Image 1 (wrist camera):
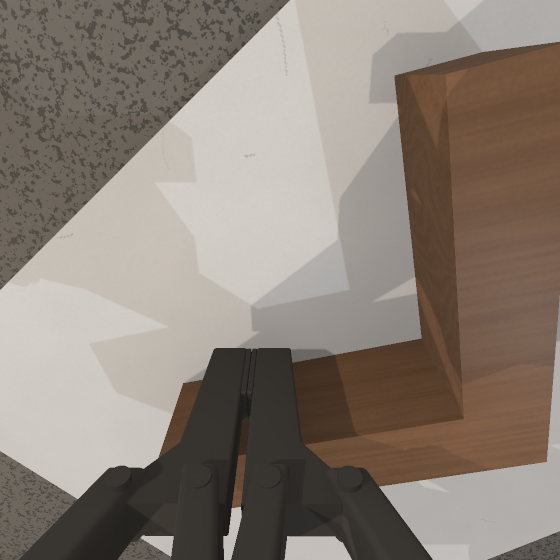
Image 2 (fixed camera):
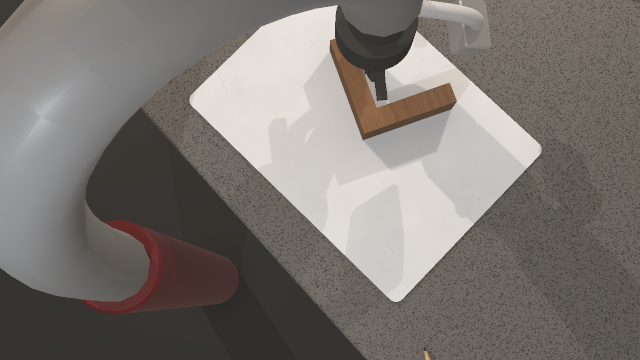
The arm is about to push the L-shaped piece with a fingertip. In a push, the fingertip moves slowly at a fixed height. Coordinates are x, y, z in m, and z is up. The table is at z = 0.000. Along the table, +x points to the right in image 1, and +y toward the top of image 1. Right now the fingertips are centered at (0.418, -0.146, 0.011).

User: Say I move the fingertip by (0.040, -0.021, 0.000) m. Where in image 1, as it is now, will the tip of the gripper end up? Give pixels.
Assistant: (383, 415)

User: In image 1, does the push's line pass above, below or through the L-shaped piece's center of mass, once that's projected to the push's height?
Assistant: Below it

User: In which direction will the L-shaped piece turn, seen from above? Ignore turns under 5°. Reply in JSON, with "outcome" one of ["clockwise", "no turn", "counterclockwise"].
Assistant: {"outcome": "counterclockwise"}
